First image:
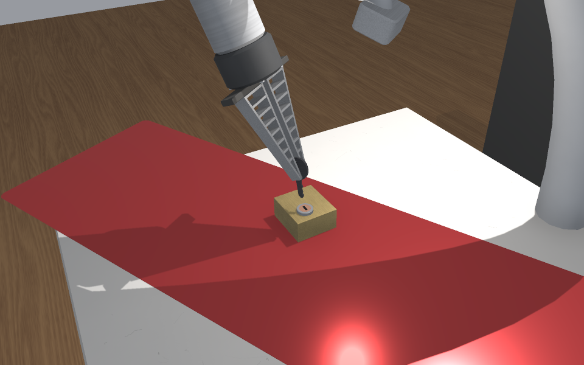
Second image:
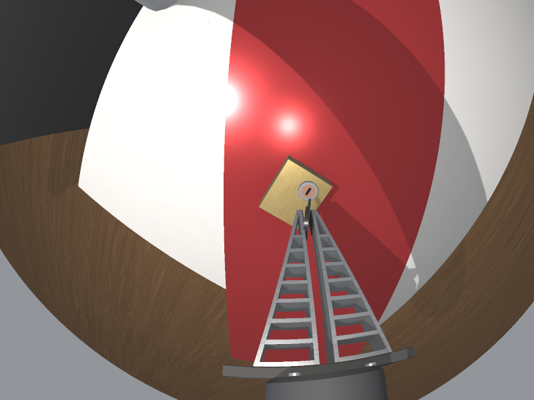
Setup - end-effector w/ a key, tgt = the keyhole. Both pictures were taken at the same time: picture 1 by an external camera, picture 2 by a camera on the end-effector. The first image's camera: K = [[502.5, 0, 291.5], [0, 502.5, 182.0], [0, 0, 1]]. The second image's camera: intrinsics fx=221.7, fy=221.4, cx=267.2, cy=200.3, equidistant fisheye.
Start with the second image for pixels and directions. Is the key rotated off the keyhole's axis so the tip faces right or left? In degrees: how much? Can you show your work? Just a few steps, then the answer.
Tip at (309, 199)
30 mm back along its center line: (307, 220)
If it were straight, that would be at (313, 212)
The difference has a component of 8.0 px left
At about 1.31 px/mm, that's 8.0 / 1.31 = 6.1 mm
Its rear end leans asin(6.1 / 30) = 12° that way, so its tip points right
So: right, 12°

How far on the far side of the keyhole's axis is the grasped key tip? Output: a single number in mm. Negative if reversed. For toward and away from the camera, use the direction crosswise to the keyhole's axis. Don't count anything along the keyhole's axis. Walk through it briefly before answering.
The second image: tip at (309, 199), keyhole at (308, 191)
The first image: tip at (302, 197), keyhole at (304, 208)
Let g be the gap along the axis, d the offset away from the second image's camera, and s the offset to the right in the second image
s ≈ -0.5 mm
In the second image it looks 7.2 mm out along the axis: 0.3 g + 0.95 d = 7.2
In the first image it looks 11.6 mm out along the axis: 0.79 g + 0.13 d - 0.6 s = 11.6
Solving: g = 13.8 mm, d = 3.2 mm
So: +3.2

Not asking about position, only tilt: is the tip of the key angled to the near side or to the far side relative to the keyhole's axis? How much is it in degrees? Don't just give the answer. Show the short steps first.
Tip at (309, 199)
30 mm back along its center line: (307, 220)
If it were straight, that would be at (313, 212)
The difference has a component of 6.6 px to the far side
At about 1.2 px/mm, that's 6.6 / 1.2 = 5.5 mm
Its rear end leans asin(5.5 / 30) = 11° that way, so its tip points to the near side
So: near side, 11°

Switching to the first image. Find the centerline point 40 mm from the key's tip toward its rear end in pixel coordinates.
(296, 162)

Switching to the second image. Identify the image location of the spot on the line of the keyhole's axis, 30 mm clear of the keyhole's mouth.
(311, 202)

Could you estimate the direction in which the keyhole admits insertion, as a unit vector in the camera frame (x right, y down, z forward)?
[0.09, -0.33, 0.94]

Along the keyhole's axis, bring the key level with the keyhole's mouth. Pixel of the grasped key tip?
(308, 194)

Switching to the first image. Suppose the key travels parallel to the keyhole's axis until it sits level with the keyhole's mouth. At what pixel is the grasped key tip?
(302, 207)
